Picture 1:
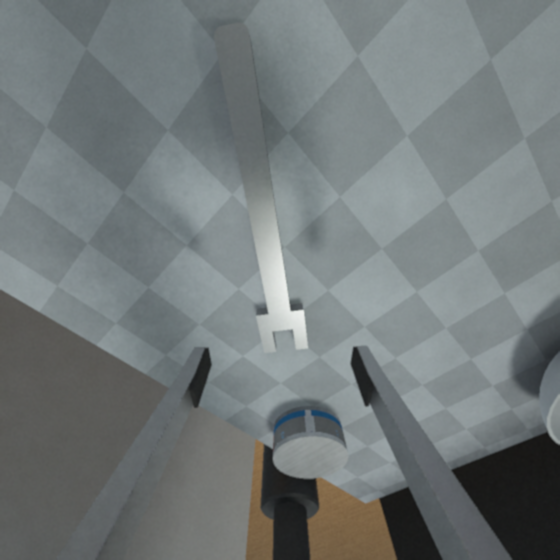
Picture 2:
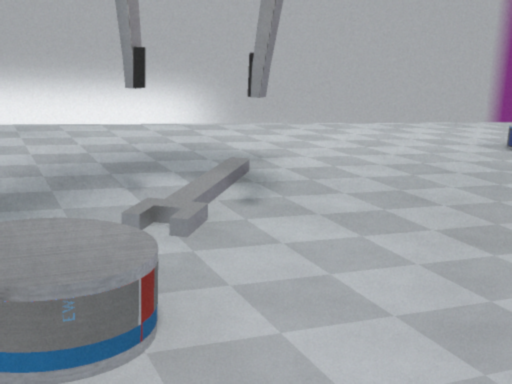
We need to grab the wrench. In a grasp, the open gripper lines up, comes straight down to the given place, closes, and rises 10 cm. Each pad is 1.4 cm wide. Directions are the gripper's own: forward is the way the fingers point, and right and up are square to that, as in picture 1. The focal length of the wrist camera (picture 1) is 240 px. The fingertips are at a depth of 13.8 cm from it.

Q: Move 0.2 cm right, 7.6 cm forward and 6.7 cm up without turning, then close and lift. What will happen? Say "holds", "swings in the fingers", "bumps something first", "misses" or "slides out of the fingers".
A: holds
